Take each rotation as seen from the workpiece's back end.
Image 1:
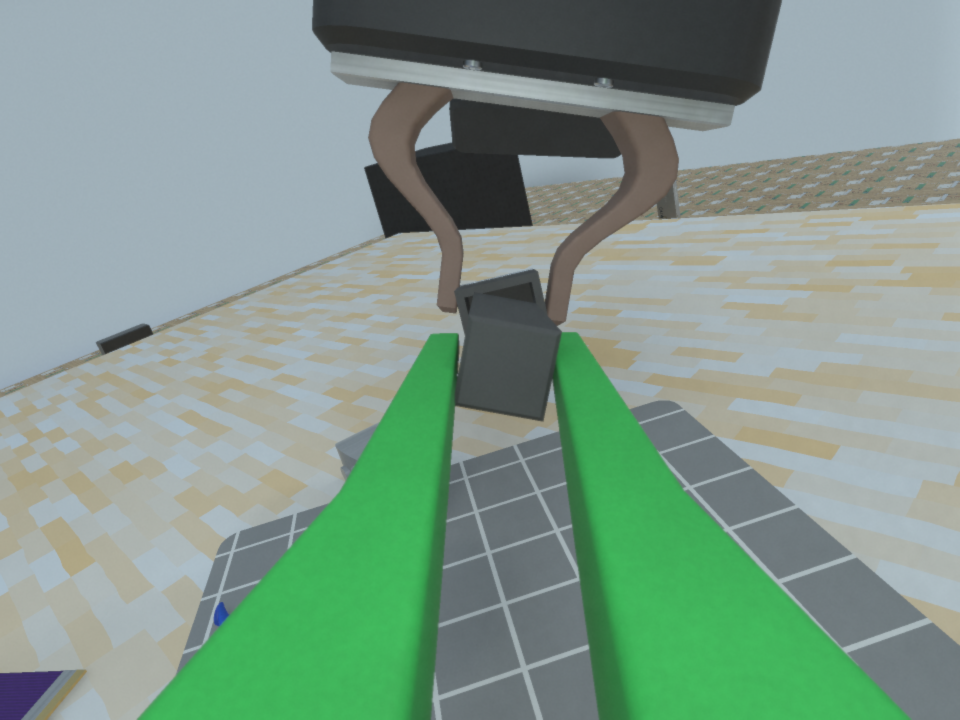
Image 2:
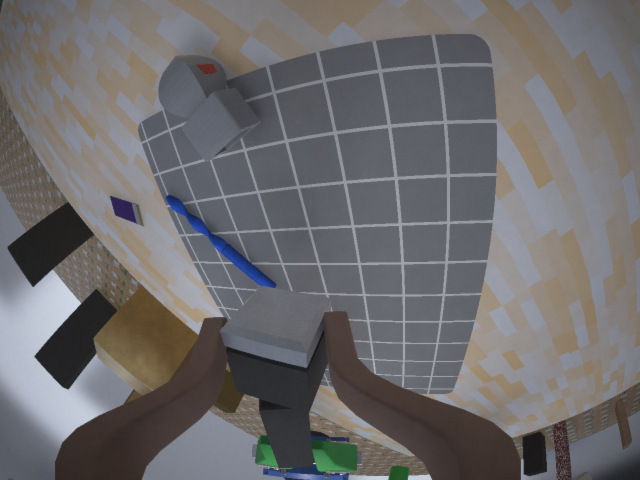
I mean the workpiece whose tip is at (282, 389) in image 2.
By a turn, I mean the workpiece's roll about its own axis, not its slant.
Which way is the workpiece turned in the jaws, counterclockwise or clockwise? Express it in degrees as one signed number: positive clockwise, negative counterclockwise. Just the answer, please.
11
